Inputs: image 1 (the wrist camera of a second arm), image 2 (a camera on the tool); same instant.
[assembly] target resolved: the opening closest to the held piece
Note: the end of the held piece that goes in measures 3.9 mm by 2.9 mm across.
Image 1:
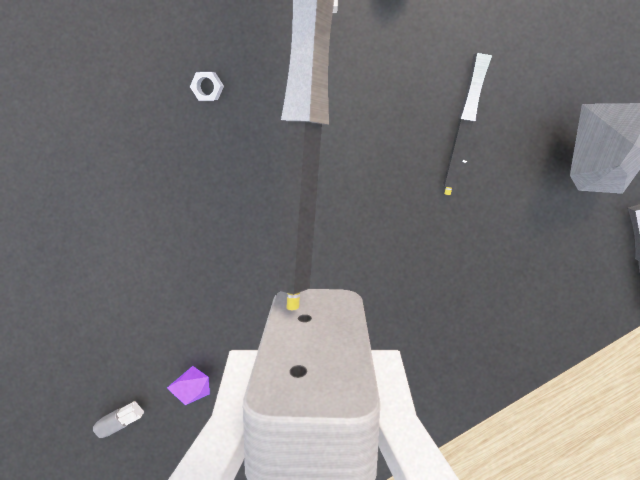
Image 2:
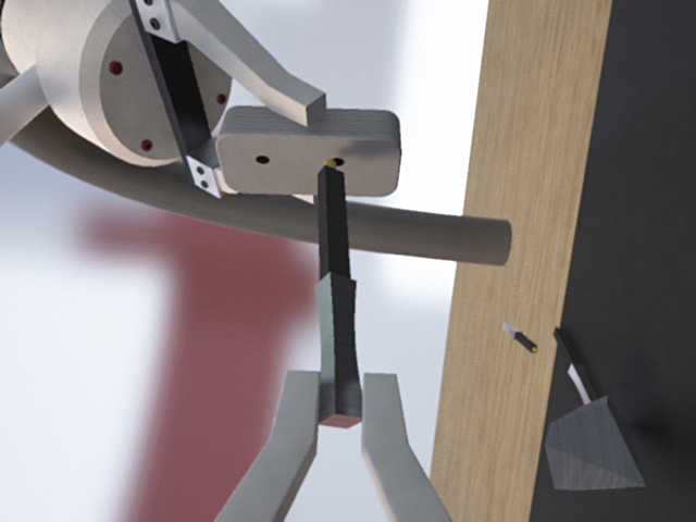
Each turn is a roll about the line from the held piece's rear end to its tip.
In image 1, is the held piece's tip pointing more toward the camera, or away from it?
Away

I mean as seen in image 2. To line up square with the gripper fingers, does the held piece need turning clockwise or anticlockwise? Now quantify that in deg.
Anticlockwise, 32.1 degrees

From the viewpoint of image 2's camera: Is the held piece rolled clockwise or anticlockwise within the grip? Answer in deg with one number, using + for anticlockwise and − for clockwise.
-32.1

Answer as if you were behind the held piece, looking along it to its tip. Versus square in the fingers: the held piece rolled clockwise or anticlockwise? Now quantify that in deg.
Clockwise, 32.1 degrees
